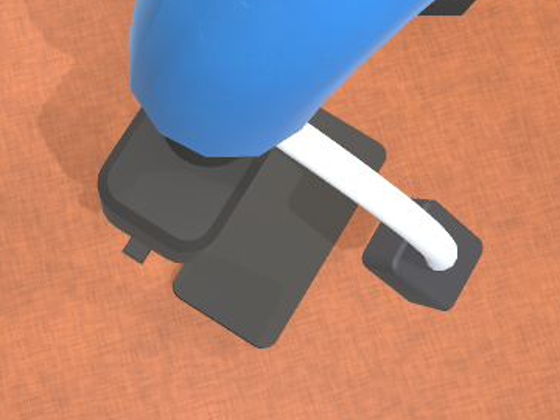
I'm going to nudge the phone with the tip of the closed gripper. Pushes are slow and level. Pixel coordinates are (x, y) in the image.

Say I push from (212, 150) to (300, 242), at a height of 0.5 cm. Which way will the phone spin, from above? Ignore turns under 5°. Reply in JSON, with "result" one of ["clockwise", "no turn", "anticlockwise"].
{"result": "no turn"}
